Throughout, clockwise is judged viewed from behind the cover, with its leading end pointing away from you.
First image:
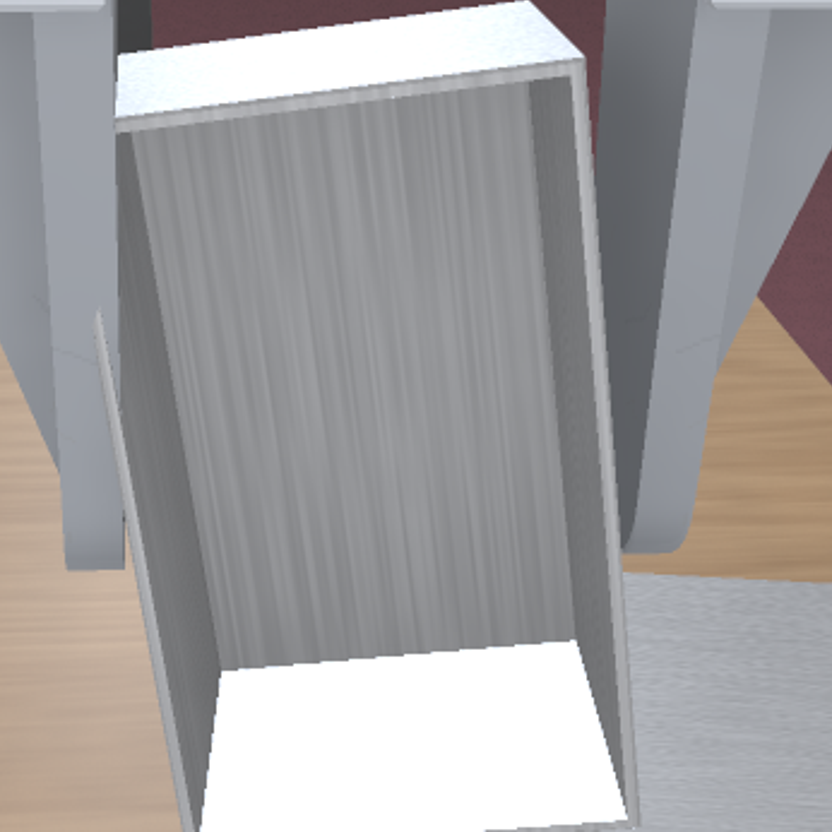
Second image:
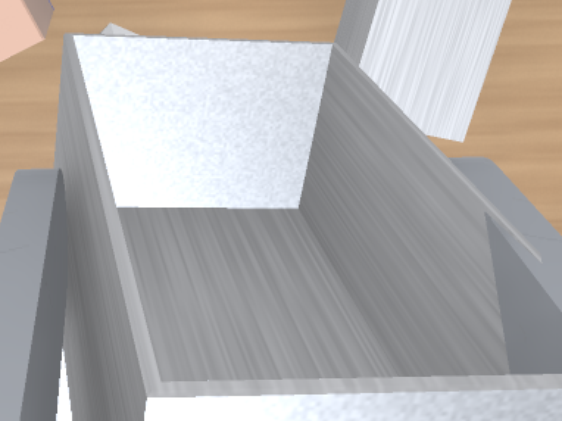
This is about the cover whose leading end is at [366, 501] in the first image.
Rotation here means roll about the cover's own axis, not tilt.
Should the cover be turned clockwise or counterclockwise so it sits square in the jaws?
Counterclockwise
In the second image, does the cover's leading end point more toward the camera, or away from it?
Toward
